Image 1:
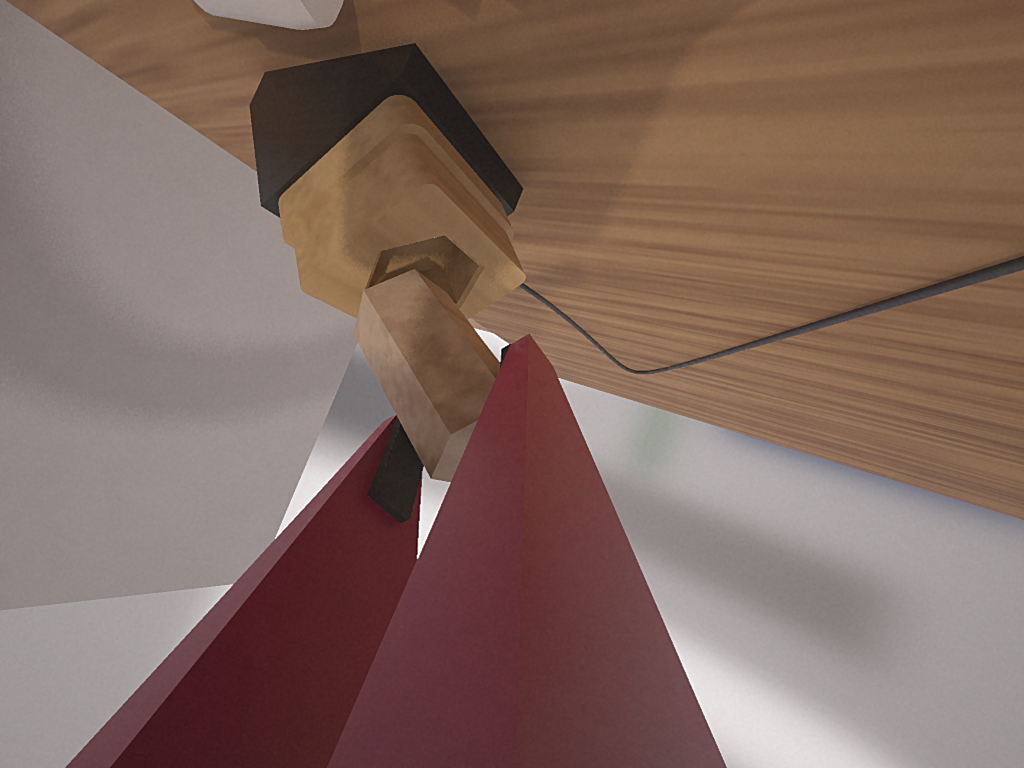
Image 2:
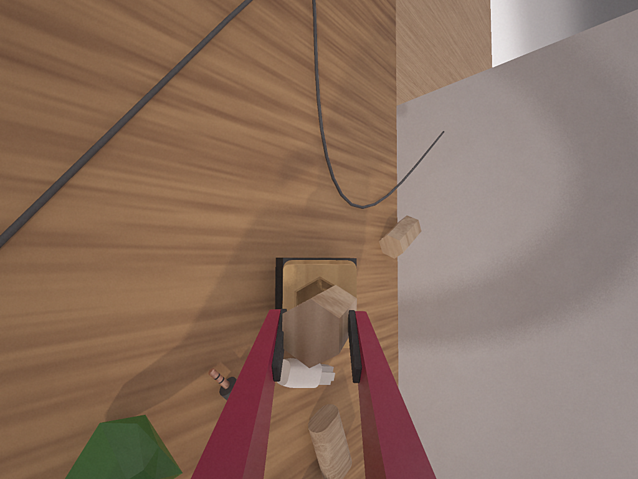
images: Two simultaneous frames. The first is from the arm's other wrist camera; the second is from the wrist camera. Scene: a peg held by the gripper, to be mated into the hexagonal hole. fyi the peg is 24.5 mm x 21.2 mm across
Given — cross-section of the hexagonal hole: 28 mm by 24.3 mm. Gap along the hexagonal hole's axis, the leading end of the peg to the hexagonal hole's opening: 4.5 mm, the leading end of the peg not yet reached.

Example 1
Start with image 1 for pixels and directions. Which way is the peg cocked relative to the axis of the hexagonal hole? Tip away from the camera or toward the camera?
away
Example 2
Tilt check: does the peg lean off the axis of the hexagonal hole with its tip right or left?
left
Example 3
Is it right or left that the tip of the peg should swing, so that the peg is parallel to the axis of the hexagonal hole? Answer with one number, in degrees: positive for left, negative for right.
-13
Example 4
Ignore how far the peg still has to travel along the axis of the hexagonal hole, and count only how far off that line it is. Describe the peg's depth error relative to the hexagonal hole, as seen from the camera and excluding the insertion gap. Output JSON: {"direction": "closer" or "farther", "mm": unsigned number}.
{"direction": "farther", "mm": 3.3}
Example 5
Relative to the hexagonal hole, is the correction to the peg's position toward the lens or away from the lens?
Toward the lens
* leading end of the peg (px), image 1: (401, 313)
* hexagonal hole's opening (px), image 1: (424, 282)
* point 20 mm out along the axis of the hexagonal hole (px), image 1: (445, 350)
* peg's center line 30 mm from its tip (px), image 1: (458, 400)
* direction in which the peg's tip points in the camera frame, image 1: [-0.51, -0.68, 0.52]
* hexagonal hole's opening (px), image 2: (319, 306)
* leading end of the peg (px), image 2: (335, 309)
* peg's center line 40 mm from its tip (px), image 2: (312, 331)
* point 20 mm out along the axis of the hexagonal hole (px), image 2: (319, 314)
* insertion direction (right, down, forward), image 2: [0.00, 0.06, 1.00]
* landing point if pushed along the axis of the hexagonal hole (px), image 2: (335, 307)
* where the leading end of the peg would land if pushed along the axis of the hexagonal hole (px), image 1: (397, 299)
